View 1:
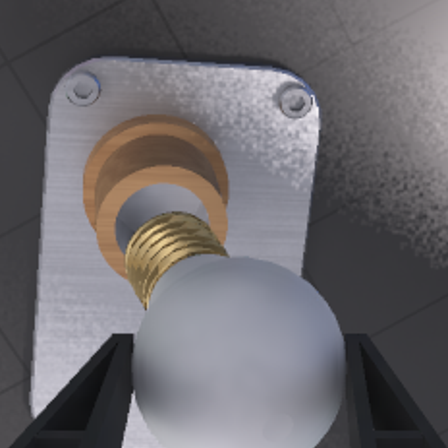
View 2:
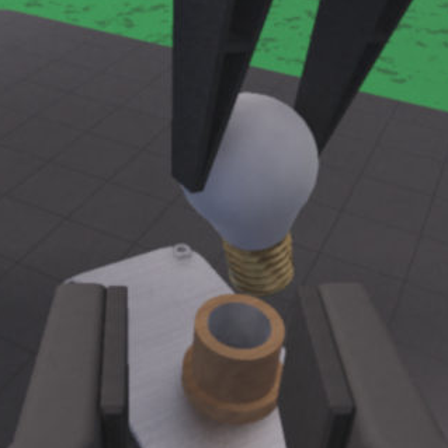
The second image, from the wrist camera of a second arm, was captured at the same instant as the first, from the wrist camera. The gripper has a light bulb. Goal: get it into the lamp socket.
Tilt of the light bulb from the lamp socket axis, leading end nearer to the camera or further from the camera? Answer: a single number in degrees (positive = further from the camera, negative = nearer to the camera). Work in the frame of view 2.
6

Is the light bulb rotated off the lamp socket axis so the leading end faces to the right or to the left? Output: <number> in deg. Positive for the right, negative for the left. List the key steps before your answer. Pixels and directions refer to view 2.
Leading end at [261, 274]
30 mm back along its center line: [246, 163]
If it were straight, that would be at [279, 155]
The difference has a component of 31.6 px to the left
At about 5.33 px/mm, that's 31.6 / 5.33 = 5.9 mm
Its back end leans asin(5.9 / 30) = 11° that way, so its leading end points to the right
=> 11

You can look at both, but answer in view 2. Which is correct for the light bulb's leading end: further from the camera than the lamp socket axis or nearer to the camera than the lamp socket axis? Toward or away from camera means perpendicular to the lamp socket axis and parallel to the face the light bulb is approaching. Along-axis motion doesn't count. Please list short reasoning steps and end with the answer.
View 2: leading end at [261, 274], lamp socket at [239, 324]
View 1: leading end at [169, 253], lamp socket at [162, 227]
Let g be the gap along the axis, d the offset away from view 2's camera, and s the offset to the right in view 2
s ≈ 3.2 mm
In view 2 it looks 11.3 mm out along the axis: 0.71 g + 0.71 d - 0.01 s = 11.3
In view 1 it looks 0.4 mm across the axis (right is positive): -0.81 d - 0.58 s = 0.4
Solving: g = 18.7 mm, d = -2.8 mm
=> nearer
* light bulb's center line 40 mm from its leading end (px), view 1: [268, 411]
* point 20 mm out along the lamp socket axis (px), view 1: [171, 283]
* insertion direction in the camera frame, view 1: [-0.16, -0.29, 0.94]
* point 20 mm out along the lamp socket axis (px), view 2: [248, 259]
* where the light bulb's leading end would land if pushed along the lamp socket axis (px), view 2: [251, 336]
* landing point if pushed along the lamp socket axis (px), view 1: [160, 203]
